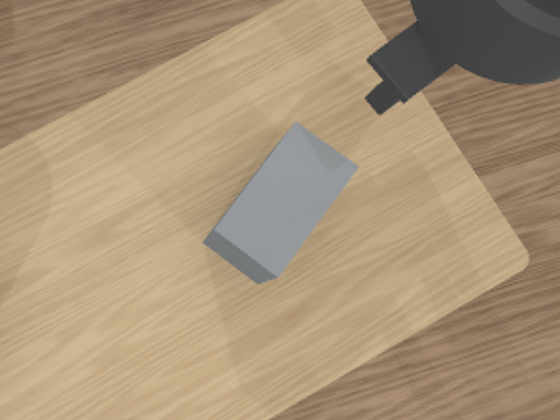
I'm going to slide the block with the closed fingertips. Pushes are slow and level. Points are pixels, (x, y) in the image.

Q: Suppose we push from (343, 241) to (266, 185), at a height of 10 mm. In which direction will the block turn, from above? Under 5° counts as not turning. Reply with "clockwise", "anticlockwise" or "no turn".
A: anticlockwise

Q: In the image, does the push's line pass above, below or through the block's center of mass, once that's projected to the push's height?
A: Above it

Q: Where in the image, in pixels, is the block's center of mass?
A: (275, 207)
